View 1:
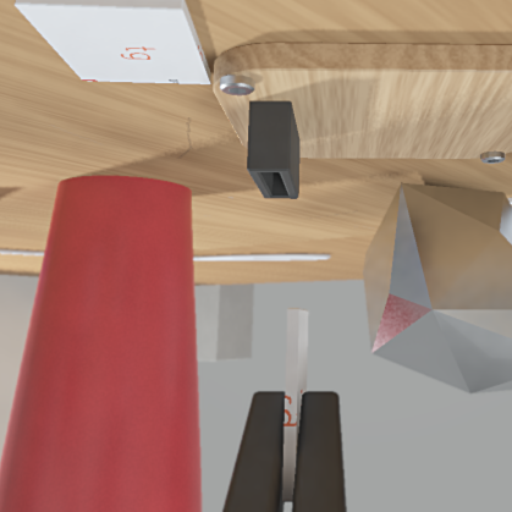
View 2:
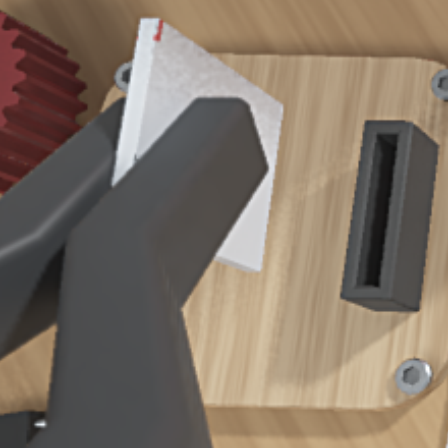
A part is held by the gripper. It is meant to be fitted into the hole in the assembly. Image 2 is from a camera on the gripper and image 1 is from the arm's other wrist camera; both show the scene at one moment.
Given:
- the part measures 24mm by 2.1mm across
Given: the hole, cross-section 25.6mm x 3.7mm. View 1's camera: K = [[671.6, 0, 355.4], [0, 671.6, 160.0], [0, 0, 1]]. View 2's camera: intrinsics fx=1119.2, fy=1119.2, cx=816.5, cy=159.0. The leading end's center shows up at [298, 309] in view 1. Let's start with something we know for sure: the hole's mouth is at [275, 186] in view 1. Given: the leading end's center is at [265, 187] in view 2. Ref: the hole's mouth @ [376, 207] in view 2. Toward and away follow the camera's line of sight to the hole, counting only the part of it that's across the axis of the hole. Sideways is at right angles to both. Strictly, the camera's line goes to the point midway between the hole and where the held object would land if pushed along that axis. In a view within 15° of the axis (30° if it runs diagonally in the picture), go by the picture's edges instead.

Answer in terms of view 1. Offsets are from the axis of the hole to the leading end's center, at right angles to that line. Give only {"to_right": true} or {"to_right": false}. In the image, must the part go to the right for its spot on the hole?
{"to_right": false}
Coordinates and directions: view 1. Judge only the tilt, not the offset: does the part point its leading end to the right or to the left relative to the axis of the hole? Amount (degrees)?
0 deg
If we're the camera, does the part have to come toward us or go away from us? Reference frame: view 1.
away from us
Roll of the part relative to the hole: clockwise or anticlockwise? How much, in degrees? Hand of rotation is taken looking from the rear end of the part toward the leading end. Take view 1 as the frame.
Anticlockwise, 1 deg
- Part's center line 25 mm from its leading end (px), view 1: [295, 445]
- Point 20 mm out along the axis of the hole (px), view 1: [272, 282]
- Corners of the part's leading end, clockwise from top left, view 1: [287, 308], [299, 308], [308, 310], [298, 310]
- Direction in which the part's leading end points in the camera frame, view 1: [0.00, -0.97, 0.23]
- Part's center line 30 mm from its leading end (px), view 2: [142, 121]
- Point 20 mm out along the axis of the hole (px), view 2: [324, 176]
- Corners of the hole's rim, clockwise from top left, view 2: [375, 132], [397, 132], [377, 286], [354, 285]
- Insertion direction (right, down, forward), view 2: [0.00, 0.27, 0.96]
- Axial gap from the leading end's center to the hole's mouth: 25.3 mm
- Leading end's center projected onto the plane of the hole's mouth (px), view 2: [339, 225]
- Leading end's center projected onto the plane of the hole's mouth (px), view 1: [301, 183]
